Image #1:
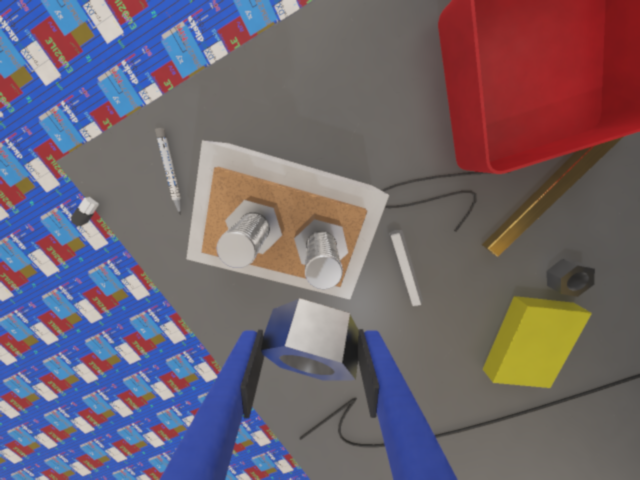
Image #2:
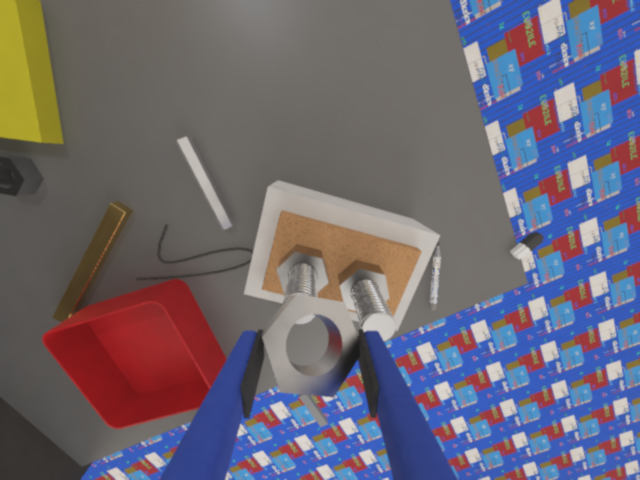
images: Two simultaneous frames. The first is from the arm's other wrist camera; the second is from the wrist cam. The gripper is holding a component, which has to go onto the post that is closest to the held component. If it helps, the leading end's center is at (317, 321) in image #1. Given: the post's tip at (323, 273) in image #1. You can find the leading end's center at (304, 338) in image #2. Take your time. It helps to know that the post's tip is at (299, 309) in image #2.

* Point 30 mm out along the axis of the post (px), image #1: (326, 299)
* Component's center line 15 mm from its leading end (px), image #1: (309, 352)
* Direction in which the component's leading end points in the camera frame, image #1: [0.23, -0.76, 0.61]
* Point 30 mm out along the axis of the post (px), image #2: (297, 340)
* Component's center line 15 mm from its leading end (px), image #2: (311, 342)
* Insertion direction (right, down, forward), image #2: [-0.01, -0.31, 0.95]
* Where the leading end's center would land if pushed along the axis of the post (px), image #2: (306, 299)
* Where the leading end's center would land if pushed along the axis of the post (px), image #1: (316, 283)
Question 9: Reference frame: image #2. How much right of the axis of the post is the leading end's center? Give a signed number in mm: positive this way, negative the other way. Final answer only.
4.0
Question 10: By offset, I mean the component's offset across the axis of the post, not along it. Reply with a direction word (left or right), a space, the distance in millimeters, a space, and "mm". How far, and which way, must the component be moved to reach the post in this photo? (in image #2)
left 4.0 mm
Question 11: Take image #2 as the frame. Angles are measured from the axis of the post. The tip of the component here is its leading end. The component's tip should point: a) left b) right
b
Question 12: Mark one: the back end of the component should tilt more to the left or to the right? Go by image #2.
left
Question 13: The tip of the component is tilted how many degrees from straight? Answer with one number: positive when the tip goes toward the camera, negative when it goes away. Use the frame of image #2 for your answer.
-33°
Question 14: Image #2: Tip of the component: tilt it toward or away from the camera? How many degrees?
Toward, 33°
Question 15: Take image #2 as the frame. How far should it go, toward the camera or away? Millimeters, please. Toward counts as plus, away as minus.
-7.7 mm
